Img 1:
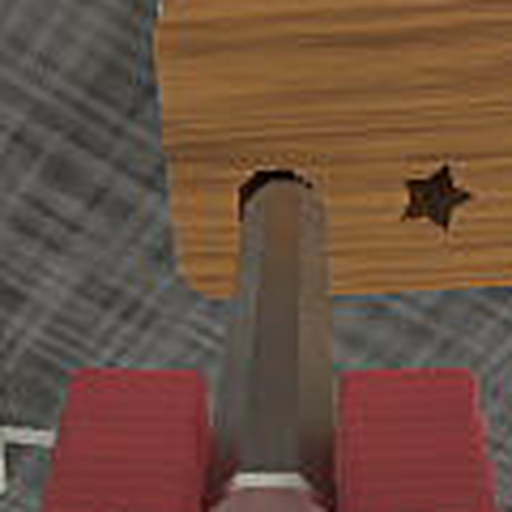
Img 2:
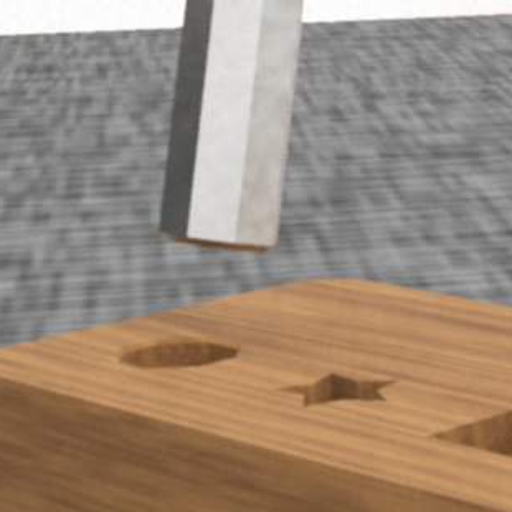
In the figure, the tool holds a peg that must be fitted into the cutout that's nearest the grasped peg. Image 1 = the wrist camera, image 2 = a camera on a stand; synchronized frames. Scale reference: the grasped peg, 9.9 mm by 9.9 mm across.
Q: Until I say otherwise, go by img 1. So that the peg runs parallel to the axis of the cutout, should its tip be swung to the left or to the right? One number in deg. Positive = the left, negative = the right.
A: 1

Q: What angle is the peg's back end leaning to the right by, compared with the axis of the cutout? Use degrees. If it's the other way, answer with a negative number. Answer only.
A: -1

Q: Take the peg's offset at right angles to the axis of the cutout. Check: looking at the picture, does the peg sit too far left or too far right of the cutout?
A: Too far right

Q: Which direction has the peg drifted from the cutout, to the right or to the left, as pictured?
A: It has drifted to the right.

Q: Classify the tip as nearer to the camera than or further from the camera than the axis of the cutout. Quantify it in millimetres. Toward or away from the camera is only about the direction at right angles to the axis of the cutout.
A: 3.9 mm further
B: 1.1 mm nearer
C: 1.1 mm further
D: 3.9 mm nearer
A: D

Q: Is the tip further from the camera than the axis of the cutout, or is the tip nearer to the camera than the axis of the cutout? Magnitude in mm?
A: Nearer, 3.9 mm

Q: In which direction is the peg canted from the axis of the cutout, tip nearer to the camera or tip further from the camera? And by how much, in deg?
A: Further, 13°

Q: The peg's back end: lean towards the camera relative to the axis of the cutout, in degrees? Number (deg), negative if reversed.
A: 13

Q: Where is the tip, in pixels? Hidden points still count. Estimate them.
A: (285, 218)

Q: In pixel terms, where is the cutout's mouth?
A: (275, 205)

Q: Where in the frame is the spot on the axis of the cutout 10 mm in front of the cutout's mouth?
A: (274, 247)

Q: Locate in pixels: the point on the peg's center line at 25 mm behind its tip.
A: (280, 300)

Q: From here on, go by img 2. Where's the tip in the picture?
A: (217, 245)

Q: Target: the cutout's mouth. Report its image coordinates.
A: (178, 352)

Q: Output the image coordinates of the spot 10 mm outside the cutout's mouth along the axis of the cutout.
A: (171, 240)

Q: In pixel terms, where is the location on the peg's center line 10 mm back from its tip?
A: (230, 131)

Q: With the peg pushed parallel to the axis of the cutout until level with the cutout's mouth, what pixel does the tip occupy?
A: (222, 346)

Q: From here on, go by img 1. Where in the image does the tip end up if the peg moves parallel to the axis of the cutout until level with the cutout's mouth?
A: (285, 180)

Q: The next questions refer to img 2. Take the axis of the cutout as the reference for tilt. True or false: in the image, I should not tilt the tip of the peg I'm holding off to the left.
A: True

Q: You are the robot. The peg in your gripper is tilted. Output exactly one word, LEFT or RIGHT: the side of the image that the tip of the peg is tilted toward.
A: LEFT
